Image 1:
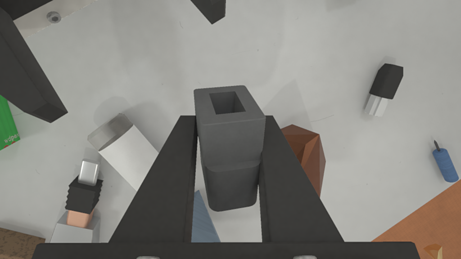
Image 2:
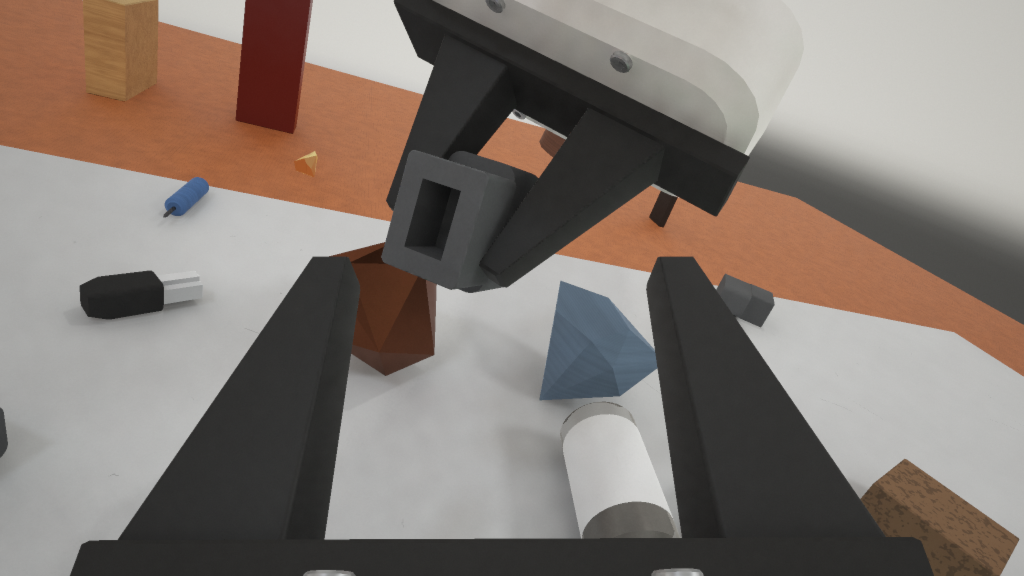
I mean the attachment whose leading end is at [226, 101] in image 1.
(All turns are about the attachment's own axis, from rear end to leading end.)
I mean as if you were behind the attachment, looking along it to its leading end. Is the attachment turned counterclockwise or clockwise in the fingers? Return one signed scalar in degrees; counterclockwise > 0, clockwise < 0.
-12
